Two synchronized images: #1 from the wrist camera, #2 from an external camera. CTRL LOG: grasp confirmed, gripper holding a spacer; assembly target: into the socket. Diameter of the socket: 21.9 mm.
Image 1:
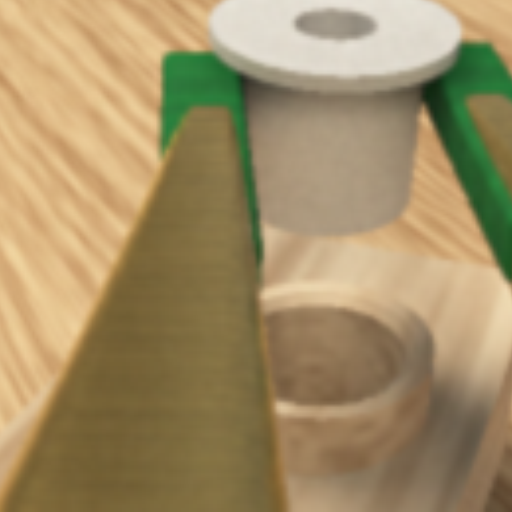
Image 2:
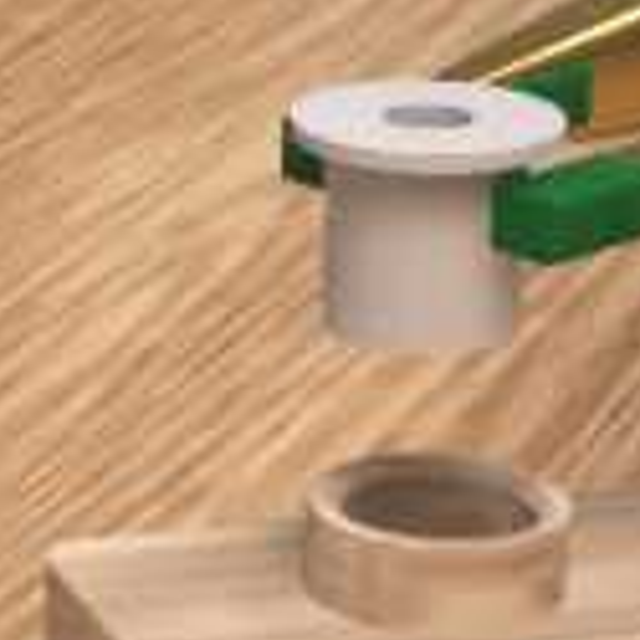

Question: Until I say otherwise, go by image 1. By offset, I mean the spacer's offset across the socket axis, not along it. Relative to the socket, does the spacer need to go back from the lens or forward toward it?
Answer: Forward toward the lens, 4.4 mm.
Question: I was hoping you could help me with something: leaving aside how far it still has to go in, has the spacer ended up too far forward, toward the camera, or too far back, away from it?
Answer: back
